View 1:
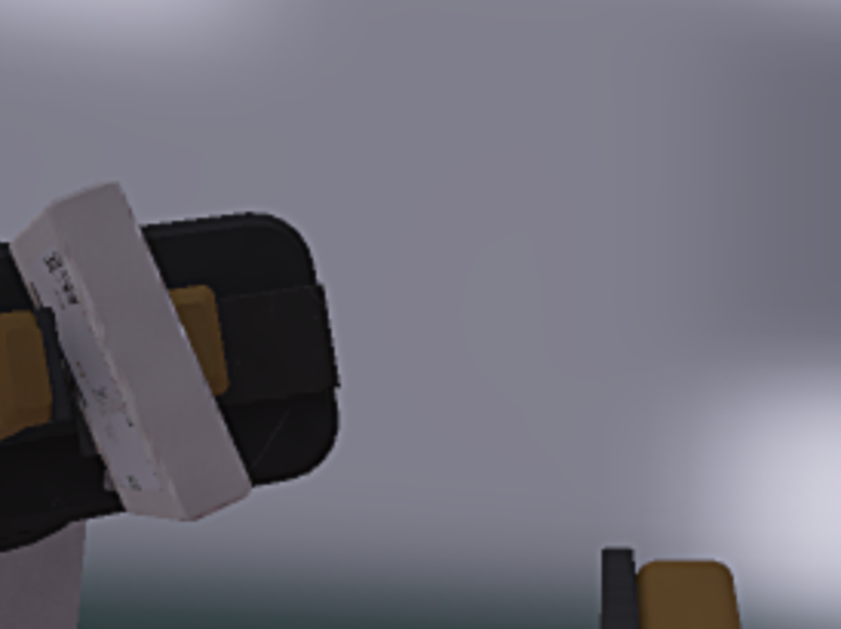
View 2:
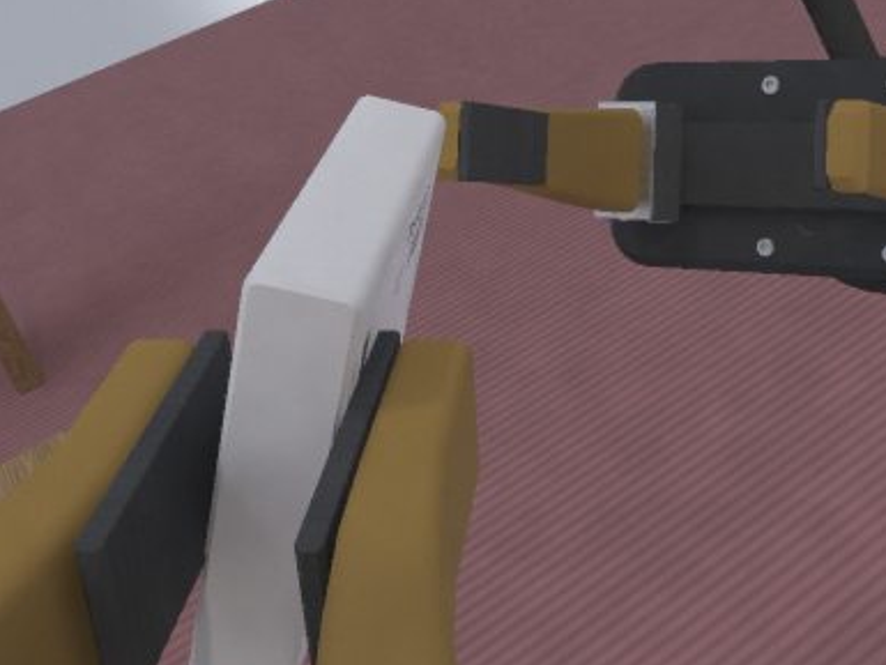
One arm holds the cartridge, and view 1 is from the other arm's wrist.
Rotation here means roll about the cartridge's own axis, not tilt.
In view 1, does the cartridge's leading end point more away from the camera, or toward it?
Toward

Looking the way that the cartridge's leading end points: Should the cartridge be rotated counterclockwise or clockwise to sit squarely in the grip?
Counterclockwise
